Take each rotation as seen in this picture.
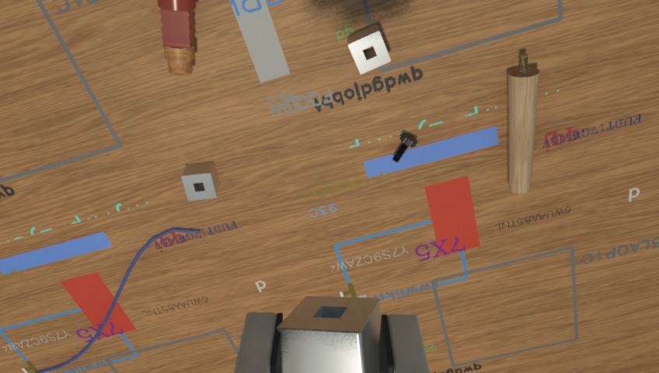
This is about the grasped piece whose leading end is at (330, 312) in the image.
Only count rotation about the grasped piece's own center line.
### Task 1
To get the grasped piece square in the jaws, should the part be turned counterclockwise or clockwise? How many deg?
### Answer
18 deg counterclockwise
